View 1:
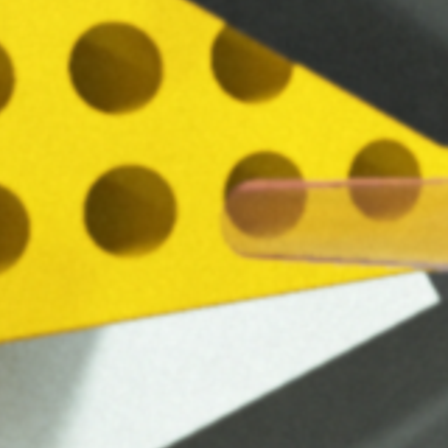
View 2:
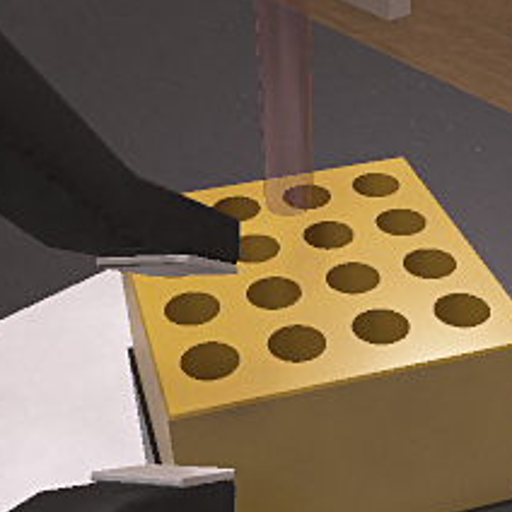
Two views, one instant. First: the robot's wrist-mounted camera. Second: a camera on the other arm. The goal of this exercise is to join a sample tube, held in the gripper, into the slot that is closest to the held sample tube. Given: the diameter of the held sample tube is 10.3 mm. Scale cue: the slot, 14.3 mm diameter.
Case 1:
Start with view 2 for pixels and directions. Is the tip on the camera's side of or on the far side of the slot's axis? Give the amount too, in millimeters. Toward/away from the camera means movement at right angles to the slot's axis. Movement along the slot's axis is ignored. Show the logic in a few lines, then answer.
View 2: tip at [289, 204], slot at [296, 343]
View 1: tip at [253, 220], slot at [130, 211]
Let g be the gap along the axis, d the offset away from view 2's camera, and s the offset to the right in view 2
s ≈ -0.6 mm
In view 2 it looks 30.1 mm out along the axis: 0.77 g + 0.64 d = 30.1
In view 1 it looks 1.1 mm across the axis (down is positive): -0.99 d + 0.13 s = 1.1
Solving: g = 40.1 mm, d = -1.2 mm
Answer: 1.2 mm to the camera's side
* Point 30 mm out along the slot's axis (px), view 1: [224, 211]
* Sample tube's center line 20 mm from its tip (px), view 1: [331, 221]
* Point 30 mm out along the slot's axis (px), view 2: [293, 240]
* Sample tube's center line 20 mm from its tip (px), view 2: [286, 121]
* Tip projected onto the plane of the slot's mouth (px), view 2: [294, 346]
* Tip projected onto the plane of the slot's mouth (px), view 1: [125, 218]

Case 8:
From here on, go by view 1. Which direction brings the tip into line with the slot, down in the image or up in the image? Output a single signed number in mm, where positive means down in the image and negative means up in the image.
-1.1
